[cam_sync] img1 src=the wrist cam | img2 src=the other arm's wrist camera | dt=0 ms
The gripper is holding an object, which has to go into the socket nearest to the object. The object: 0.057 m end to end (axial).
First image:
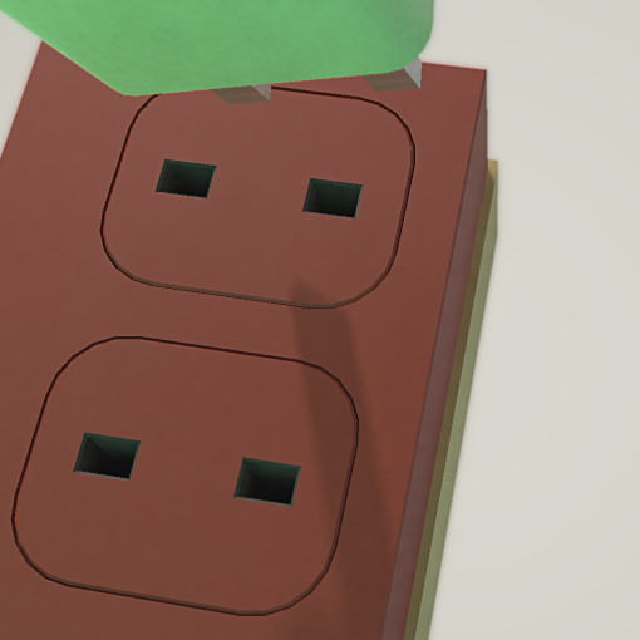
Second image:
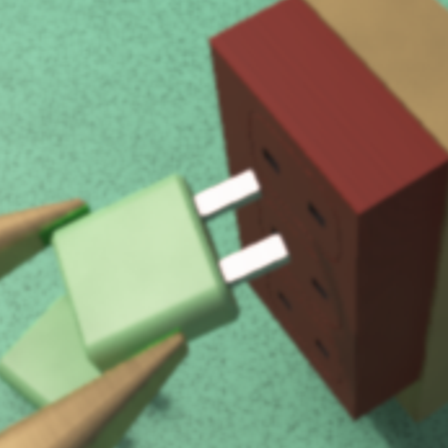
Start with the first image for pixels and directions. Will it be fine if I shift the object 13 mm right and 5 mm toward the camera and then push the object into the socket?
Not yet. That move goes the wrong way. Swing the object's rear end 18° right and 5° away from the camera, pivoting on its tip. Roll it 5° clockwise, as seen from its rear end. Move the object 13 mm left and 5 mm toward the camera. Then slide it straight in.
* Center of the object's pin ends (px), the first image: (324,84)
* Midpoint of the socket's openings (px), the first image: (259,188)
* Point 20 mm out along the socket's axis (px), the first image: (229,111)
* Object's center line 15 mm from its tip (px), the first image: (275,36)
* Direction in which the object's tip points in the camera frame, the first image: [0.31, 0.17, 0.94]
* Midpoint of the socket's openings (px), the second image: (293,187)
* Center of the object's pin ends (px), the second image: (271,214)
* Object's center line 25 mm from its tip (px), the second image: (184,255)
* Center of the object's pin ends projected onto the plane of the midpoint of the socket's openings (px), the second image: (312,190)
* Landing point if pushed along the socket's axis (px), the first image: (336,135)
